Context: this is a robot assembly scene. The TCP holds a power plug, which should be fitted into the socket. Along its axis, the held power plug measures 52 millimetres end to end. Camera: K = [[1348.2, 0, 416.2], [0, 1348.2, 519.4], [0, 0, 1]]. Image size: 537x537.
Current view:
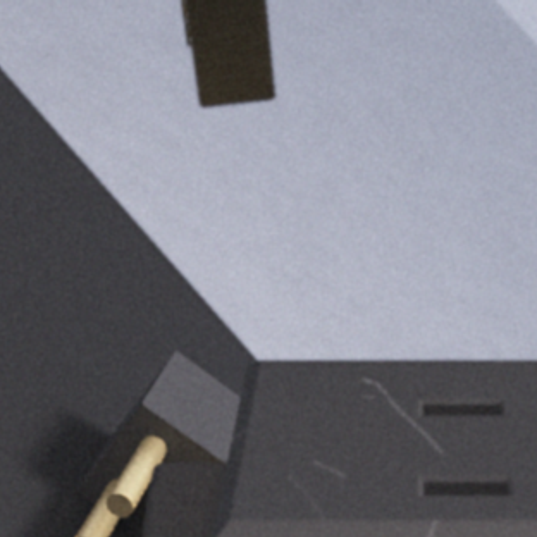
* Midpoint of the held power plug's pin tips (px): (229, 71)
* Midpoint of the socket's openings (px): (463, 444)
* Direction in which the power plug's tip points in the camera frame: [0.02, 0.75, 0.66]
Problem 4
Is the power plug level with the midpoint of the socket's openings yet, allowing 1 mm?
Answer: No
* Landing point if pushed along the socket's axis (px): (252, 352)
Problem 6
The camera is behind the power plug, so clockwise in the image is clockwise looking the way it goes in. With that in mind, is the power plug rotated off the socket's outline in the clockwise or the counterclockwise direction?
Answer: It's rotated off in the counterclockwise direction.
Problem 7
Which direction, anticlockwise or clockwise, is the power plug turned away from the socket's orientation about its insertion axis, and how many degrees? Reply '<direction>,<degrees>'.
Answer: anticlockwise,11.7
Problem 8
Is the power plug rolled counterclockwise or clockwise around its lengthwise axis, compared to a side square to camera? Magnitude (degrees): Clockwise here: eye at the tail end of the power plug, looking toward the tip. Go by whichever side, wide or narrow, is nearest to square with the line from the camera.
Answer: Counterclockwise, 3.0 degrees
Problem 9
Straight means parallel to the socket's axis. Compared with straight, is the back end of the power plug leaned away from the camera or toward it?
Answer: Toward the camera
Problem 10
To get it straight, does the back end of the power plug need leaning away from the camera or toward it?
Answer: Away from the camera
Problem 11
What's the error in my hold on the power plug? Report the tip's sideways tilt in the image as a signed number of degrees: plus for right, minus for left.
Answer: 1.7°
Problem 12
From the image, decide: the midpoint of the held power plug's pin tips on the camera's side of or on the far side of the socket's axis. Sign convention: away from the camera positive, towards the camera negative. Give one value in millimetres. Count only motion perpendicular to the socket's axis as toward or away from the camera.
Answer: 17.7
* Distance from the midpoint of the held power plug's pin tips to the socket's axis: 26.0 mm
